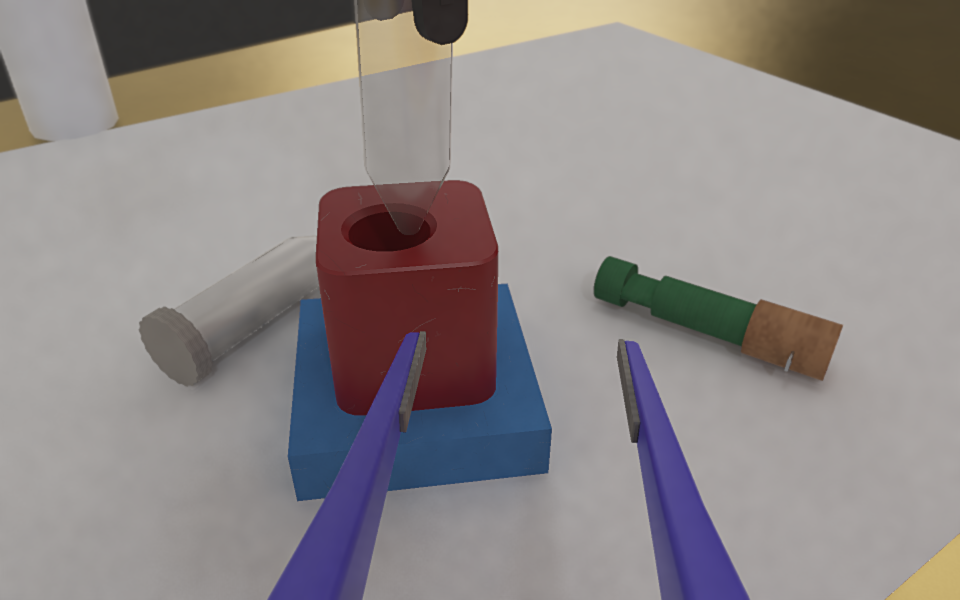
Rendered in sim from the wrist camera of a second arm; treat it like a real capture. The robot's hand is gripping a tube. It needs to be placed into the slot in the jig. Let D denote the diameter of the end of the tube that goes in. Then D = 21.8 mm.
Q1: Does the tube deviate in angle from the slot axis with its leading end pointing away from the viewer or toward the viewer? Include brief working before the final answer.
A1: If it were straight, the tube would be seen about 60° from end-on
It's seen about 56° from end-on
Its upper end leans 60 - 56 = 4° toward the viewer, so its leading end points away from the viewer
Answer: Away

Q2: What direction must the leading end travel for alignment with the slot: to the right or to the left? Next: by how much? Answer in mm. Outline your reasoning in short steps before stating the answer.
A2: Leading end at (408, 229), slot at (389, 226)
Gap along the axis ≈ 1.0 mm
Pushed straight in, it lands at (409, 232)
Its miss has a component of 19.4 px to the right
Scale that way ≈ 3.71 px/mm
Offset = 19.4 / 3.71 = 5.2 mm
Answer: Left, 5.2 mm

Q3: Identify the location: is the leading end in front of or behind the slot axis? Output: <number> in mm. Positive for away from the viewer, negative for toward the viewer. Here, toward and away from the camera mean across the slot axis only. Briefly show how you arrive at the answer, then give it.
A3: Leading end at (408, 229), slot at (389, 226)
Gap along the axis ≈ 1.0 mm
Pushed straight in, it lands at (409, 232)
Its miss has a component of 7.3 px toward the viewer
Scale that way ≈ 1.87 px/mm
Offset = 7.3 / 1.87 = 3.9 mm
Answer: -3.9

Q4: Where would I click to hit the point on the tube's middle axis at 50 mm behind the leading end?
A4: (405, 44)

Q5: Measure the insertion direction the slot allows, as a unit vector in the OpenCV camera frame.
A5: [0.00, 0.81, 0.58]
